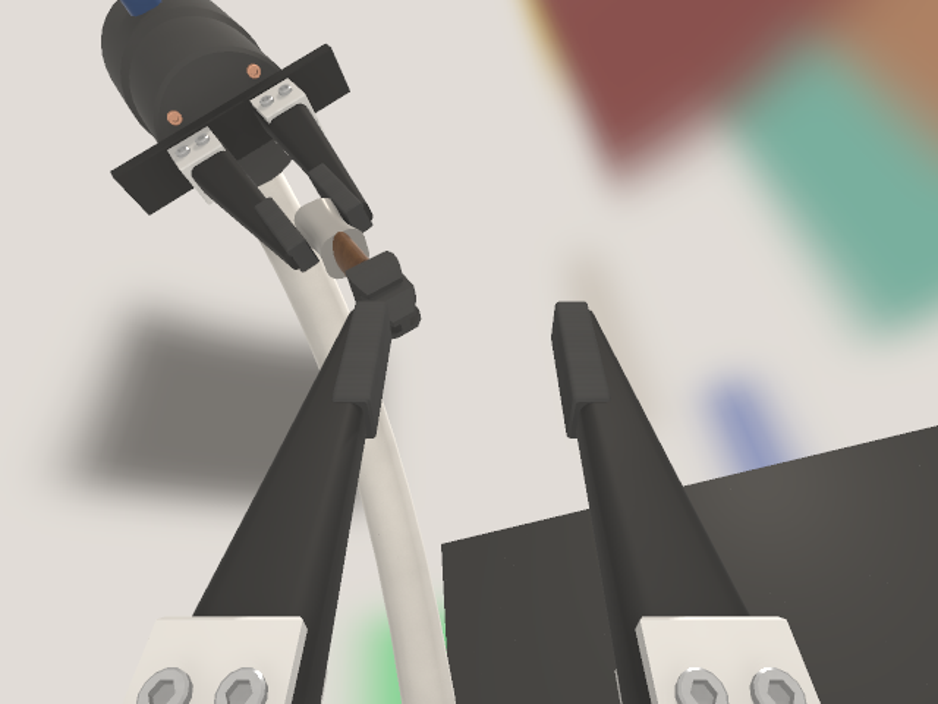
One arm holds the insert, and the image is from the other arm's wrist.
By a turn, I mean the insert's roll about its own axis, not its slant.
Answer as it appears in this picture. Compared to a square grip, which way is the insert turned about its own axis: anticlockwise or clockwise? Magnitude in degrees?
clockwise, 10°
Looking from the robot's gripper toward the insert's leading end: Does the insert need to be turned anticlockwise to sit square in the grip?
no
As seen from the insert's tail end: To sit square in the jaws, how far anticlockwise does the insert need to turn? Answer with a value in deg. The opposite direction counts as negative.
-10
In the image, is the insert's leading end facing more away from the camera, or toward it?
toward
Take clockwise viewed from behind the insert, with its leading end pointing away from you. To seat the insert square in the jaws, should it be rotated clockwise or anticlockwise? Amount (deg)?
clockwise, 10°
